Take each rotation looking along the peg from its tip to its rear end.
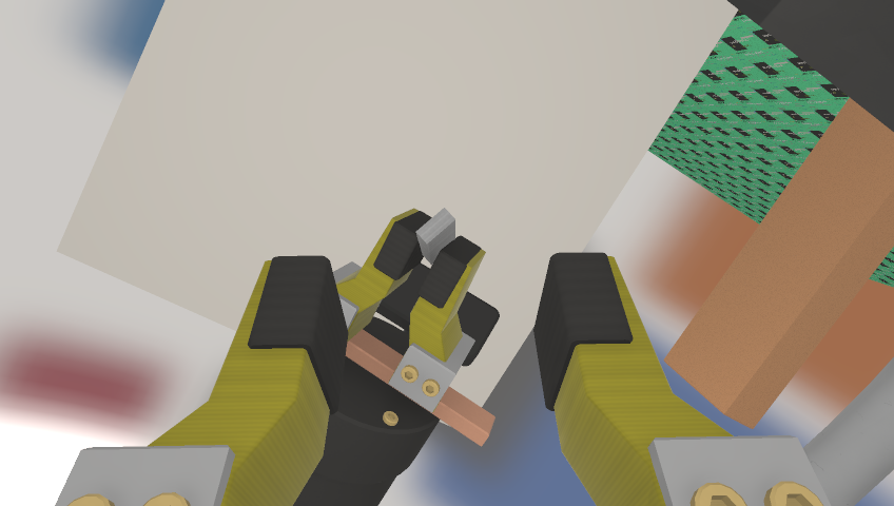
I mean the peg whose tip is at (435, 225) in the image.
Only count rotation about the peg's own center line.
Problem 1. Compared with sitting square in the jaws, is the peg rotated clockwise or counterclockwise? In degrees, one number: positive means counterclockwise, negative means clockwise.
-15.9
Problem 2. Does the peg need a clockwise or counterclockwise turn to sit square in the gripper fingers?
Counterclockwise
